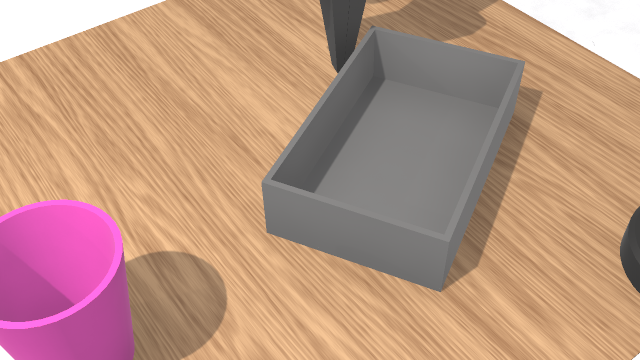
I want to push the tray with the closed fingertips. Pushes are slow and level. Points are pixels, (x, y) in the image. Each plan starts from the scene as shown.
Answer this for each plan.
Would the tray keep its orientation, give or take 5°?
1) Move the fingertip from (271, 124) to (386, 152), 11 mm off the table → Yes
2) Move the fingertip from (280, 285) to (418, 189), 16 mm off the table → No
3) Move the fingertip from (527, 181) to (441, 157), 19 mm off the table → Yes
